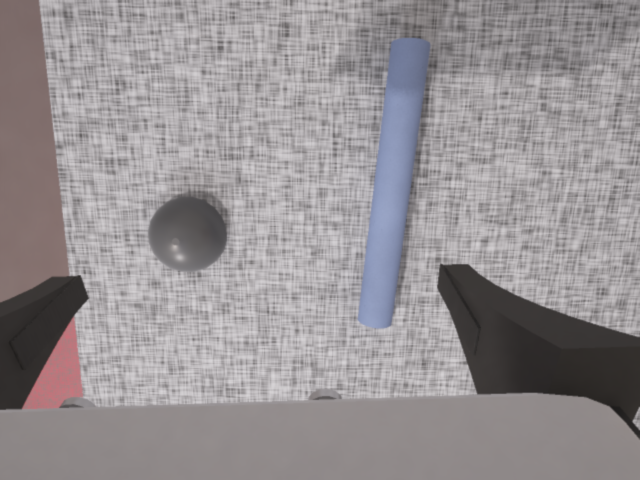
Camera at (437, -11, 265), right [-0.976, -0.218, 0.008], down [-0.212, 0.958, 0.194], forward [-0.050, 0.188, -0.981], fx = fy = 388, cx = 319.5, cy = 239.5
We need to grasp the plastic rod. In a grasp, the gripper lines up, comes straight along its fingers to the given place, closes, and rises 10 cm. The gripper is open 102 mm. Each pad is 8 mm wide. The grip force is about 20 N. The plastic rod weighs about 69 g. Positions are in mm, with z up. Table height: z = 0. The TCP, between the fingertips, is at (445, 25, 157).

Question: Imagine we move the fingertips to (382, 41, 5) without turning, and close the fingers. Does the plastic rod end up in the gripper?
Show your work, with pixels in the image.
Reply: Open fingertips: (303, 259) and (452, 254)
Their height above the table: 5 mm
Way in: clear.
The fingers overlap it by 20 mm from their tips.
Width at the pads: 24 mm
Once gripped, the pads press on it about 10° from head-on.
Weight: about 69 g
Center of mass: (391, 192)
The pads can hold that.
Answer: Yes
